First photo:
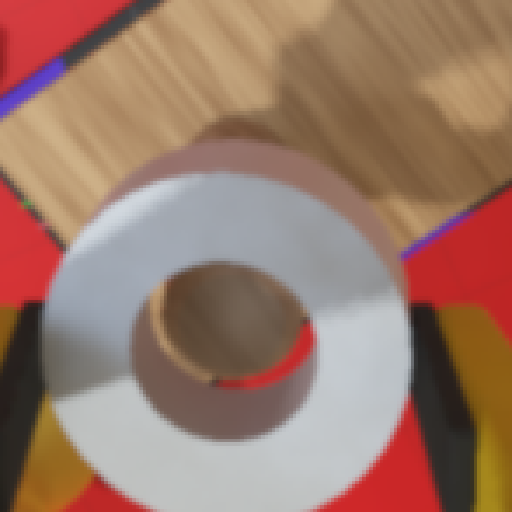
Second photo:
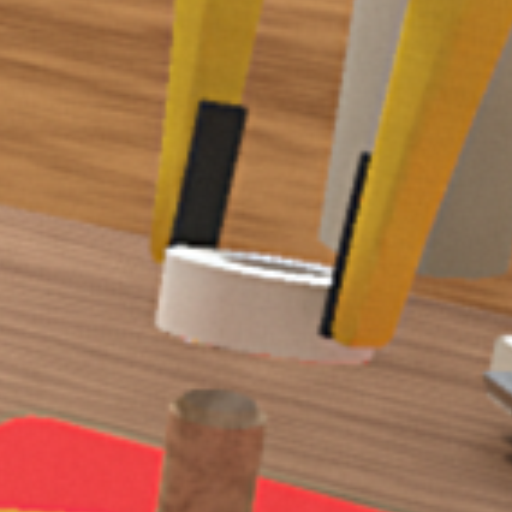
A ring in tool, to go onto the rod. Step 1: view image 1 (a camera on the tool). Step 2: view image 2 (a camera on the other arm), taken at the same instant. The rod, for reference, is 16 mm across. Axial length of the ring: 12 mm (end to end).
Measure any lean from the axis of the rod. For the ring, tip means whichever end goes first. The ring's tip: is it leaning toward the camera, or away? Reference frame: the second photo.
toward
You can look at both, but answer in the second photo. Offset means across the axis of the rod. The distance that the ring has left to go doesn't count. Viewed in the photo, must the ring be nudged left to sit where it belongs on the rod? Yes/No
Yes
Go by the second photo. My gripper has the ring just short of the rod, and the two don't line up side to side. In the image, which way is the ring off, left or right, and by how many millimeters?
Right, 6 mm
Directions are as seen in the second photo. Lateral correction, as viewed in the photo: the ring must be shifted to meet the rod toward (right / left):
Left
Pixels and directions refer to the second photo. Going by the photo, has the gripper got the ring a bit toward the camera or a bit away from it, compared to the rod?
A bit away from the camera, 4 mm.
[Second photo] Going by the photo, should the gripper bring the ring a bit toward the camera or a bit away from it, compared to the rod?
A bit toward the camera, 4 mm.
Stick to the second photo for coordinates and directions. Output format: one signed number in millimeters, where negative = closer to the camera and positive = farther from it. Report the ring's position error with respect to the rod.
4
